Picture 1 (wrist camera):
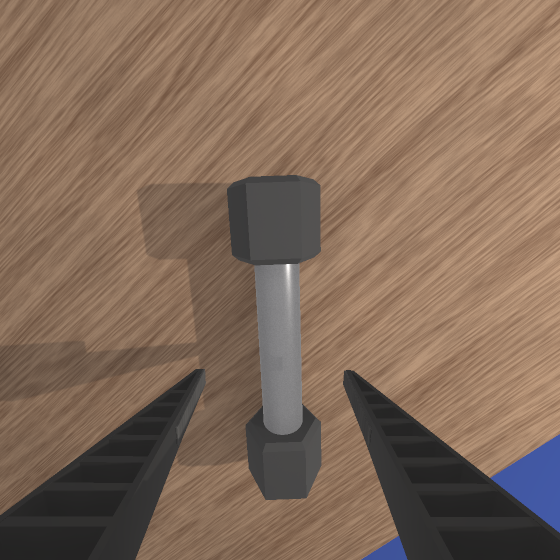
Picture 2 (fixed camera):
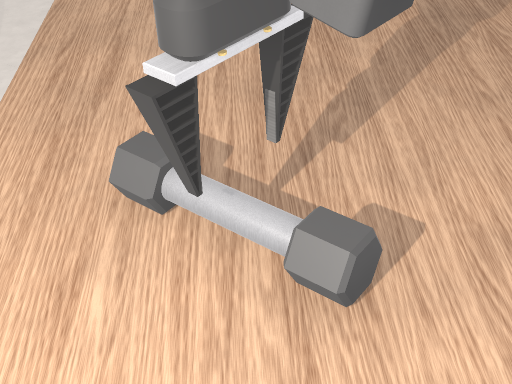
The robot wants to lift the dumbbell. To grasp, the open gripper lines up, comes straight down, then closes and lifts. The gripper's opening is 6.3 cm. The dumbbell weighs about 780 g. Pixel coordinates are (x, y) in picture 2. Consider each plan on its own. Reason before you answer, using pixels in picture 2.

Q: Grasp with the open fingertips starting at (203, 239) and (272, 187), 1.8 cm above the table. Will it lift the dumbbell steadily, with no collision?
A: Way in: clear.
The fingers overlap it by 1.5 cm from their tips.
Width at the pads: 2.3 cm
Once gripped, the pads press on it head-on.
Weight: about 780 g
Center of mass: (235, 210), 0.1 cm horizontally from the middle of where it's gripped
The pads can hold that.
Answer: Yes

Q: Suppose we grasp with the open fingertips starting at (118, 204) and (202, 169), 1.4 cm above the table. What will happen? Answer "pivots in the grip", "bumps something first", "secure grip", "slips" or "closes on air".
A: Way in: clear.
The fingers overlap it by 2.7 cm from their tips.
Width at the pads: 4.9 cm
Once gripped, the pads press on it about 10° from head-on.
Weight: about 780 g
Center of mass: (235, 210), 6.1 cm horizontally from the middle of where it's gripped
That's more twist than the pads can resist.
Answer: pivots in the grip

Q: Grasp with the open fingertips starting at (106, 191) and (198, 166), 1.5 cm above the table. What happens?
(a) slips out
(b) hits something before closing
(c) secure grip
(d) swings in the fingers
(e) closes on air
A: Way in: clear.
The fingers overlap it by 2.6 cm from their tips.
Width at the pads: 5.6 cm
Once gripped, the pads press on it about 15° from head-on.
Weight: about 780 g
Center of mass: (235, 210), 7.1 cm horizontally from the middle of where it's gripped
That's more twist than the pads can resist.
Answer: d

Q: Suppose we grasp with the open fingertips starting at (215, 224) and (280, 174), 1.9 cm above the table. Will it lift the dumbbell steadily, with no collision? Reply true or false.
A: Way in: clear.
The fingers overlap it by 1.4 cm from their tips.
Width at the pads: 2.3 cm
Once gripped, the pads press on it head-on.
Weight: about 780 g
Center of mass: (235, 210), 0.2 cm horizontally from the middle of where it's gripped
The pads can hold that.
Answer: true
